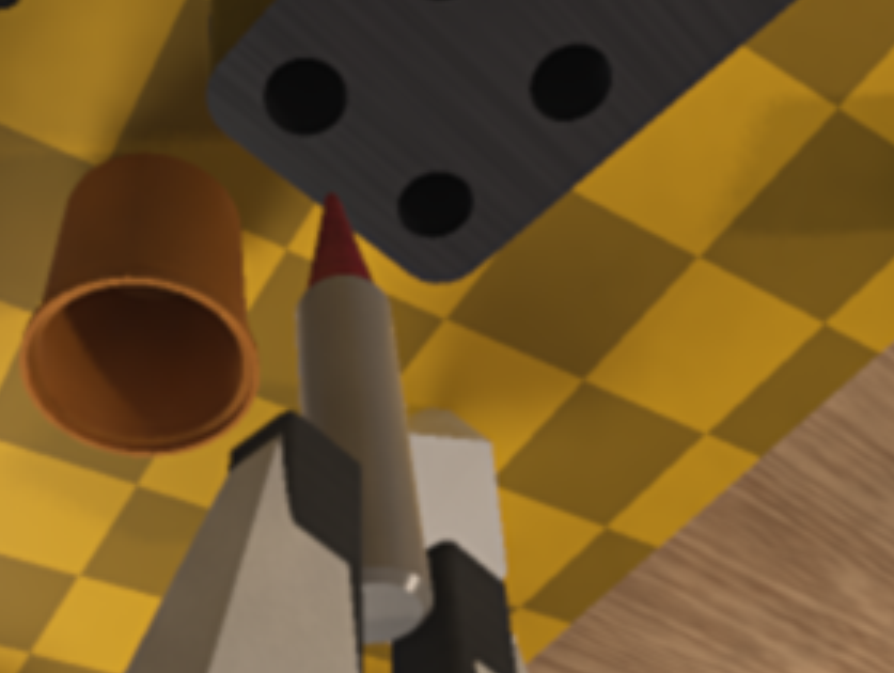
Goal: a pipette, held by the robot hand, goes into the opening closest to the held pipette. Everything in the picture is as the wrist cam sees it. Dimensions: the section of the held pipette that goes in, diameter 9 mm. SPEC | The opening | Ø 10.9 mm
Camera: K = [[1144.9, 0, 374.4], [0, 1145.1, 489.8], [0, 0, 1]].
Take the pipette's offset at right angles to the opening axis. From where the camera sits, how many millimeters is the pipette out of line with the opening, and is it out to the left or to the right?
2 mm, to the right
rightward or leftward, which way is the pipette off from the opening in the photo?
rightward
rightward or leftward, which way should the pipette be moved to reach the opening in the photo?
leftward
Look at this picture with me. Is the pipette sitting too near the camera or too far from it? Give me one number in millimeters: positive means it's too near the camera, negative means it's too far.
-7 mm
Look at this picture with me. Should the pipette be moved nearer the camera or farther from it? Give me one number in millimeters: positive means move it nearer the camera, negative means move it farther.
+7 mm
